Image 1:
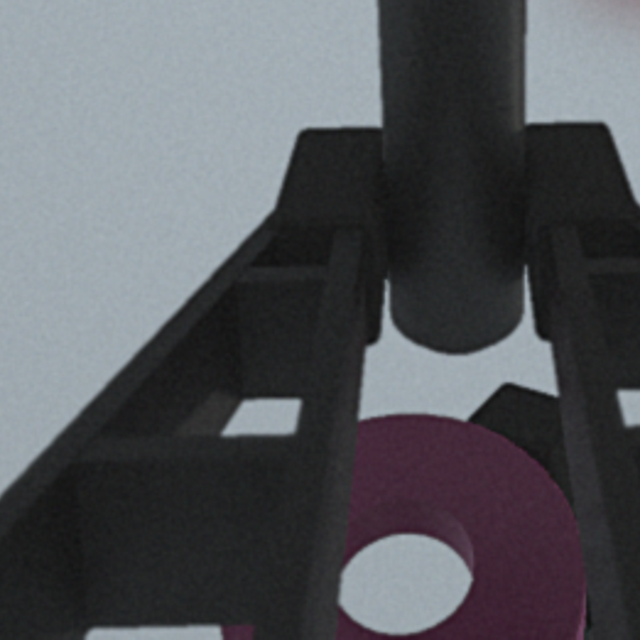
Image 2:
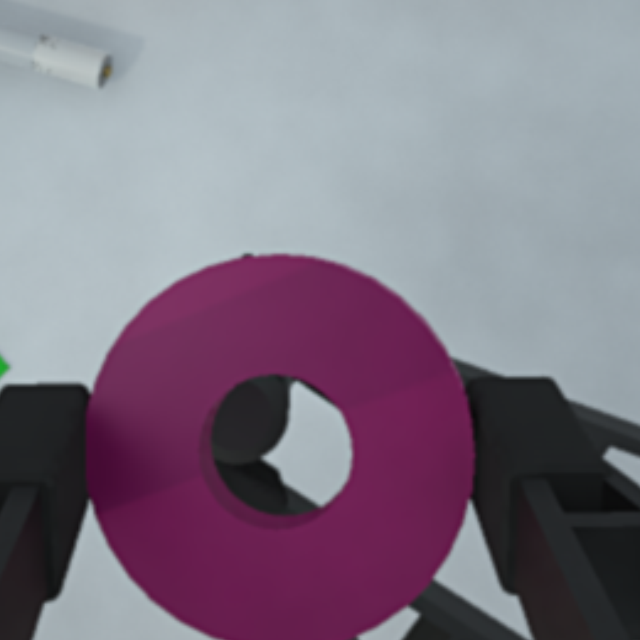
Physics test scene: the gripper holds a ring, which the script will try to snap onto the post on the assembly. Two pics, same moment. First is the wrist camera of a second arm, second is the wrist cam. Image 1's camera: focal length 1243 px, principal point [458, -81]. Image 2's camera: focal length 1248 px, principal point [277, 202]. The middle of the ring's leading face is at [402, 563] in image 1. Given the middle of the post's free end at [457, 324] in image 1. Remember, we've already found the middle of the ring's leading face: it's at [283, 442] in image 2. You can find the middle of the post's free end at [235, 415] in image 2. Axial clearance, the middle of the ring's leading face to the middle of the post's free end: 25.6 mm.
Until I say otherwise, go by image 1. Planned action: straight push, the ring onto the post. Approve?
No. Tilt the ring's back end 8 deg nearer to the camera, pivoting on its leading end. Shift the ring 5.8 mm to the right and 3.0 mm further from the camera. Then push it straight on.
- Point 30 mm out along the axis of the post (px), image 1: [461, 568]
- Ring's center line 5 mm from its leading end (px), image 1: [404, 594]
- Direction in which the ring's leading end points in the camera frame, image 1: [-0.02, -0.88, -0.48]
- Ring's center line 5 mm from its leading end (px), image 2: [275, 450]
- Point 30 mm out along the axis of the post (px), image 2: [217, 483]
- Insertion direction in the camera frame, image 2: [0.02, -0.04, 1.00]
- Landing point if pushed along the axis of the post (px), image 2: [286, 390]
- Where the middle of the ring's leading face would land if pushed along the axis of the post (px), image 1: [393, 349]
